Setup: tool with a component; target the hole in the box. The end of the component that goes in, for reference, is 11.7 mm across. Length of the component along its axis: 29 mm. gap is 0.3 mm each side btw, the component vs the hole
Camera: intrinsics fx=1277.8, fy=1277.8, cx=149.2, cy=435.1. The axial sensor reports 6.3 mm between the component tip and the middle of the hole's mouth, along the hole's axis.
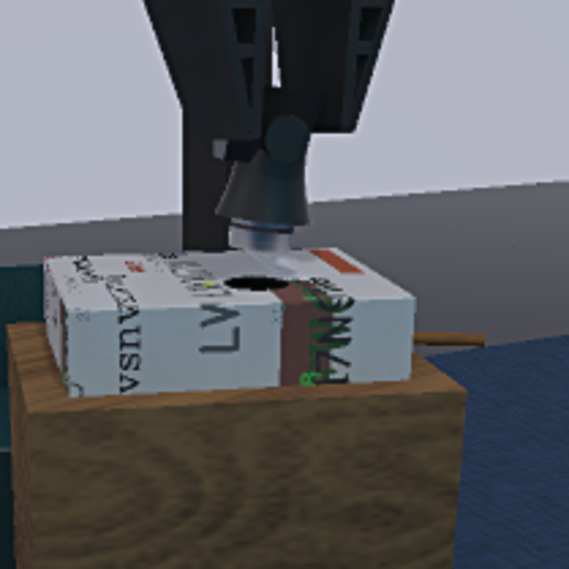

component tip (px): (259, 248)
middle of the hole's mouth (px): (256, 283)
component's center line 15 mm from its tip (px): (269, 166)
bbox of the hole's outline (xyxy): [222, 276, 289, 290]
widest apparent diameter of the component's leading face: 60 px
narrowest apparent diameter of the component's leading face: 7 px
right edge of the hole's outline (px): (289, 284)
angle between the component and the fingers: 9°
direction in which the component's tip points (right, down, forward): [-0.11, 0.96, 0.27]
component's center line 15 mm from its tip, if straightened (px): (261, 166)
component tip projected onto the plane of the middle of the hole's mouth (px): (258, 281)

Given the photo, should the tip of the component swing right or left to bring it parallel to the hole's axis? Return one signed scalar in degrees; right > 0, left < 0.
+6

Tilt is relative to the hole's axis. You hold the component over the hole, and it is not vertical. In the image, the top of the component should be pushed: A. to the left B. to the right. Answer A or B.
A

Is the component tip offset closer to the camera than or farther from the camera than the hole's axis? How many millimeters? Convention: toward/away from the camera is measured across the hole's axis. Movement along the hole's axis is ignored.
Hard to tell from this view: somewhere between 5.0 mm closer and 5.0 mm farther. A closer look or another angle would help.
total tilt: 7°
